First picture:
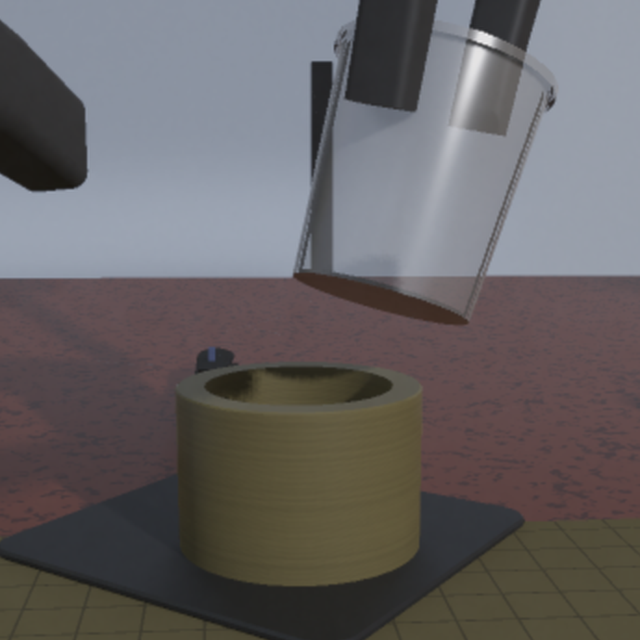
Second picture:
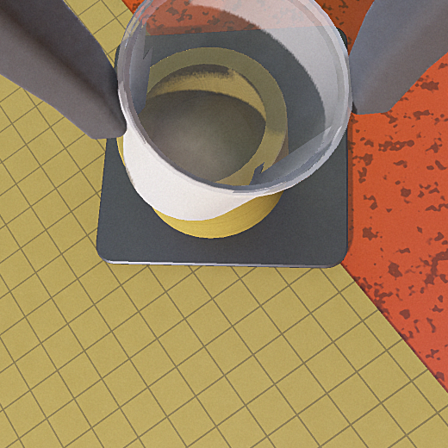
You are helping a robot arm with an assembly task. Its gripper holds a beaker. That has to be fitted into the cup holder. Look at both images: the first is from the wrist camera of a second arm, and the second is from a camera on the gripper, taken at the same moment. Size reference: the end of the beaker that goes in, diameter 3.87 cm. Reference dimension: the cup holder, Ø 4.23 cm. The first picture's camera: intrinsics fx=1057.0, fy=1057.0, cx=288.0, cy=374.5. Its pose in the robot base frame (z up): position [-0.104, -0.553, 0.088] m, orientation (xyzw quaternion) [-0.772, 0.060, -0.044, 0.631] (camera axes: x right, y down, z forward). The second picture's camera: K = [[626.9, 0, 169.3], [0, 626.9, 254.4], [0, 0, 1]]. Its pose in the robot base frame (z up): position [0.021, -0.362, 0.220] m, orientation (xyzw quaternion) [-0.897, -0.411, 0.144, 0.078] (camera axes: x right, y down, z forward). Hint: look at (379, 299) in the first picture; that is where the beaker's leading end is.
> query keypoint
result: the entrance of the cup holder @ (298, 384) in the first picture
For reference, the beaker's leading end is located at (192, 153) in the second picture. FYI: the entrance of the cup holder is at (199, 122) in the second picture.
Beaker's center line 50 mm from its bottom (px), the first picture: (443, 75)
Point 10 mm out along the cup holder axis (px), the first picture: (298, 340)
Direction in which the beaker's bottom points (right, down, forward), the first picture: [-0.27, 0.96, -0.03]
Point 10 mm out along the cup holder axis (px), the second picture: (194, 107)
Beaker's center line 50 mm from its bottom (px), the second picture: (236, 80)
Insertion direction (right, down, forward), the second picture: [0.19, 0.26, 0.95]
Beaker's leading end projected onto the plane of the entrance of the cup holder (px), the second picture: (202, 179)
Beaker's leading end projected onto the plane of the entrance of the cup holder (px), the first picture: (379, 392)

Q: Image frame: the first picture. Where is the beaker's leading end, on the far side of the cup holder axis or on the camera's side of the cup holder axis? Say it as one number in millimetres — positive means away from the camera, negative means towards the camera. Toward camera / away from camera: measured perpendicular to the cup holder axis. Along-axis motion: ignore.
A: -8.6

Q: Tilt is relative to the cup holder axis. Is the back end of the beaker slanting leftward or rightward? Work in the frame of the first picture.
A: It slants rightward.

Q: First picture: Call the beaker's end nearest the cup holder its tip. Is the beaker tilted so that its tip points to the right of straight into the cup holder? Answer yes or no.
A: no

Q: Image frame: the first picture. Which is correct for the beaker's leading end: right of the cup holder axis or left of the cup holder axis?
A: Right

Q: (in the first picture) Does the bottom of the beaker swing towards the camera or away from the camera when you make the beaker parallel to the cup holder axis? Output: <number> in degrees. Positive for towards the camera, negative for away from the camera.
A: -14

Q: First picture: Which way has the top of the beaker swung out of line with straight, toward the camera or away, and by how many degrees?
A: Away from the camera, 14°
